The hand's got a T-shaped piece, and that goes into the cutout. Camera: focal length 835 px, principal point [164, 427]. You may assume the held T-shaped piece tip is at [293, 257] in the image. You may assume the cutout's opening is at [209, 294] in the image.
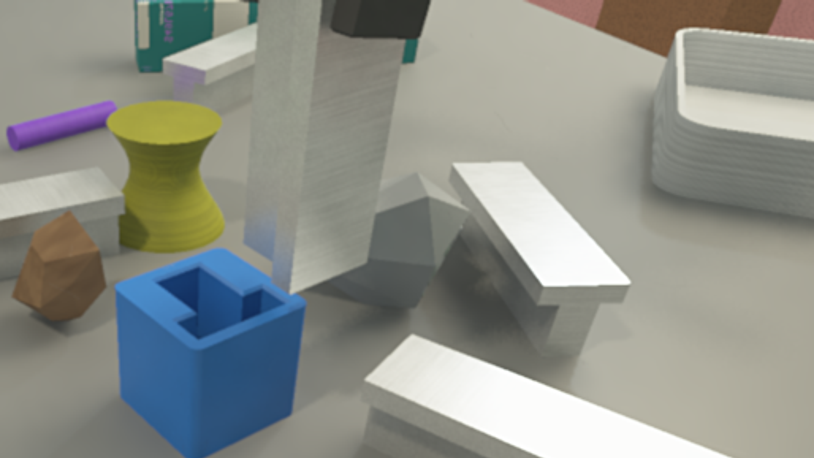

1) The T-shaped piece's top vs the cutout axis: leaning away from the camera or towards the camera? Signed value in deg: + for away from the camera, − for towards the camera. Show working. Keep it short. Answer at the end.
Lower end at [293, 257]
50 mm back along its center line: [318, 35]
If it were straight, that would be at [318, 35]
The difference has a component of 0.4 px towards the camera
At about 1.46 px/mm, that's 0.4 / 1.46 = 0.3 mm
Its top leans asin(0.3 / 50) = 0° that way
Answer: 0

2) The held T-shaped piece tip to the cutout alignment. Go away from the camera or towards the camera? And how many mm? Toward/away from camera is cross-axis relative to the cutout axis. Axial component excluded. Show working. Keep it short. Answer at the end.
Lower end at [293, 257], cutout at [209, 294]
Gap along the axis ≈ 9.8 mm
Pushed straight in, it lands at [289, 292]
Its miss has a component of 6.7 px away from the camera
Scale that way ≈ 2.13 px/mm
Offset = 6.7 / 2.13 = 3.1 mm
Answer: 3.1 mm towards

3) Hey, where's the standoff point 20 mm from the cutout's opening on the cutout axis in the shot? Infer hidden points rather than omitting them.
[212, 219]

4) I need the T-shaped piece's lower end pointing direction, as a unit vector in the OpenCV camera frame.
[0.00, 0.76, 0.65]

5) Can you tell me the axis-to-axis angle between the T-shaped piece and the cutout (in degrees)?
0
